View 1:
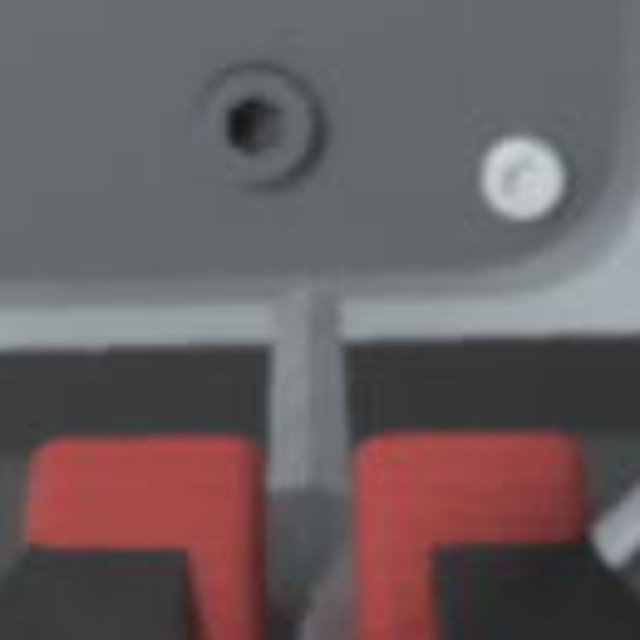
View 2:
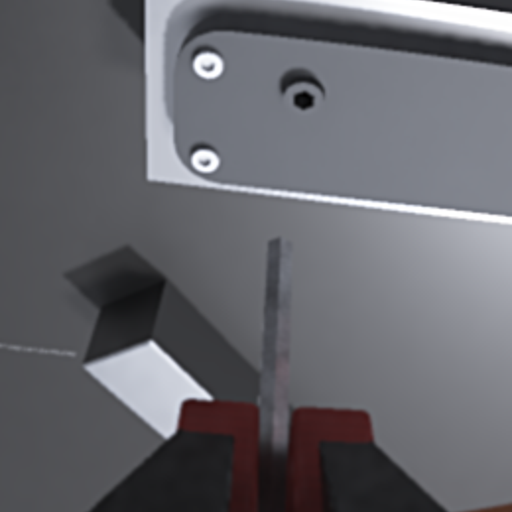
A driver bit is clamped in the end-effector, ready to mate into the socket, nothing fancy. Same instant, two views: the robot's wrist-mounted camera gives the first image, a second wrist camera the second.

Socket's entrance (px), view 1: x=255, y=126
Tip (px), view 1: x=307, y=319
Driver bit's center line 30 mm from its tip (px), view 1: x=309, y=614
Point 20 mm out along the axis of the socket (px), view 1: x=272, y=232
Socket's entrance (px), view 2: x=303, y=100
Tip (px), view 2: x=279, y=245
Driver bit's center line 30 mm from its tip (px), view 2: x=271, y=463
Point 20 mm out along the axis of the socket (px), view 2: x=294, y=182
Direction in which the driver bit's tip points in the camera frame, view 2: [0.03, -0.63, 0.78]
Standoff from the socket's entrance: 32.6 mm
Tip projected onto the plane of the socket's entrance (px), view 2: x=298, y=99
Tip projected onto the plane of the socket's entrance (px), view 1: x=271, y=128
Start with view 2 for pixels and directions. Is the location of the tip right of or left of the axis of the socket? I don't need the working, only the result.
Left
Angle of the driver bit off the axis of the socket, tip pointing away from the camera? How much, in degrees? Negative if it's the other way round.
0
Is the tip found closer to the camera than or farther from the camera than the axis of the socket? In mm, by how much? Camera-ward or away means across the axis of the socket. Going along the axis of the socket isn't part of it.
Closer, 0.1 mm
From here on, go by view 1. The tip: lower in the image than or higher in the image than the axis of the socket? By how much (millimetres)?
Lower, 0.1 mm
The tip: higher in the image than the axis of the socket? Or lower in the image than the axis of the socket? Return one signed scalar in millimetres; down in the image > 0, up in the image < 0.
0.1
